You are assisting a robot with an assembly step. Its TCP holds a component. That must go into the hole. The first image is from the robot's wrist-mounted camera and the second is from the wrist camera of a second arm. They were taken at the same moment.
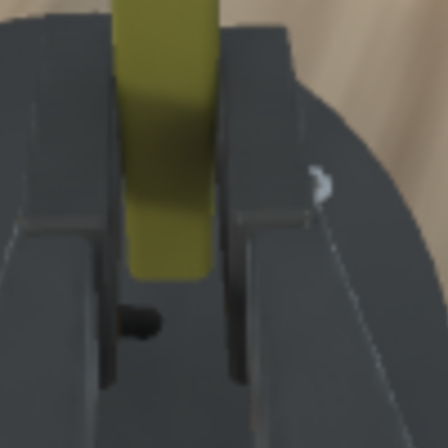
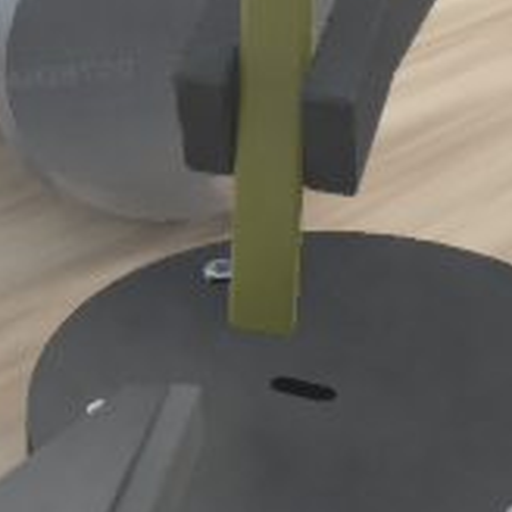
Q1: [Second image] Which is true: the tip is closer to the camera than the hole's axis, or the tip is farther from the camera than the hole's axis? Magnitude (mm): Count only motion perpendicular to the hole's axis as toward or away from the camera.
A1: 0 mm
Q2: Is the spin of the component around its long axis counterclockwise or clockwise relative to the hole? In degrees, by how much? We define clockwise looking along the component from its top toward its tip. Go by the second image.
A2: 4° counterclockwise
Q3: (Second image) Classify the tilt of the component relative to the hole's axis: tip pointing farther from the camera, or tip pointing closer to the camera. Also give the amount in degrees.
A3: 0°
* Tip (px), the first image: [170, 266]
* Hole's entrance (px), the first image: [120, 321]
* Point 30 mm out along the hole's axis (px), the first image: [106, 156]
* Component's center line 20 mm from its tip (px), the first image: [168, 151]
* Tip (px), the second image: [261, 326]
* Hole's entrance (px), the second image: [303, 389]
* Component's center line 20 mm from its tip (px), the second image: [270, 156]
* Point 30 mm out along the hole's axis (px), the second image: [318, 138]
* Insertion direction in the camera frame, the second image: [-0.07, 0.93, 0.37]
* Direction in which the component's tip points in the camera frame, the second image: [-0.07, 0.93, 0.37]
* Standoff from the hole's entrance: 8 mm
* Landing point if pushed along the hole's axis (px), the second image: [258, 388]
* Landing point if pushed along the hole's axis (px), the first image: [171, 303]
